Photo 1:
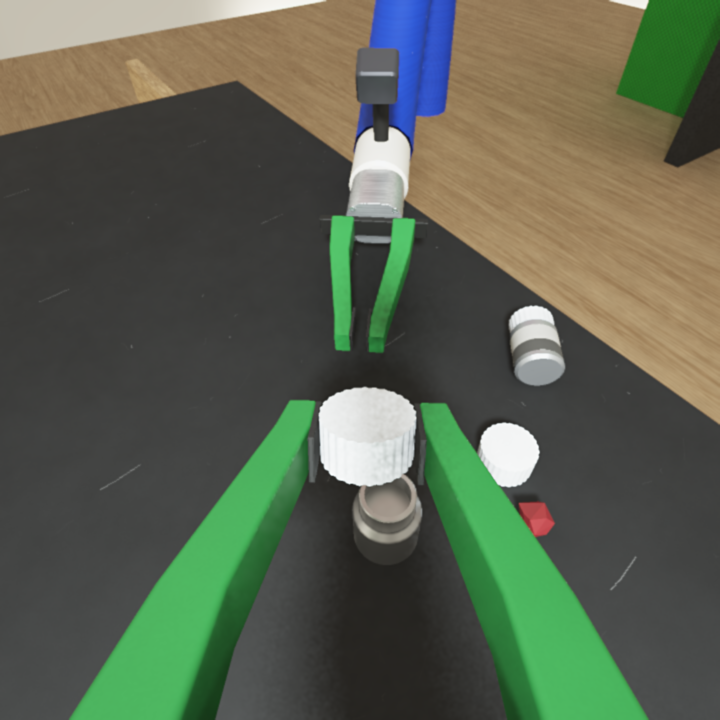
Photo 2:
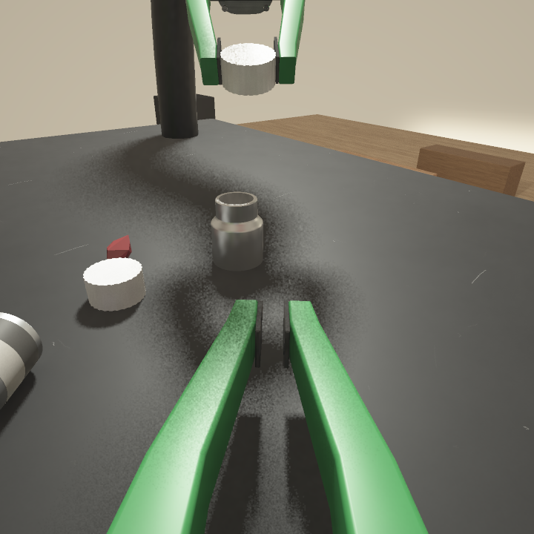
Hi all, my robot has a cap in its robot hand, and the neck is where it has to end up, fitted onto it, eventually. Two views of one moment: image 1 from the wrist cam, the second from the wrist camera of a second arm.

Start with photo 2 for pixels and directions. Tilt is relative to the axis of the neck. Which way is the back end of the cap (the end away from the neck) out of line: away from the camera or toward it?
Toward it
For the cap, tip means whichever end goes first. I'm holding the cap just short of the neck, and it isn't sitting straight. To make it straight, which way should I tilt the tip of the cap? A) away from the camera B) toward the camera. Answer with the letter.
B
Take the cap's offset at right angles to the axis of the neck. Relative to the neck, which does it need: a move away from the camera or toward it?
toward
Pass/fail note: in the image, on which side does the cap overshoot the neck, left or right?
Right
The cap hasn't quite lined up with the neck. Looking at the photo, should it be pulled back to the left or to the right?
It should be pulled back to the left.
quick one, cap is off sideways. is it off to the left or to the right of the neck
to the right
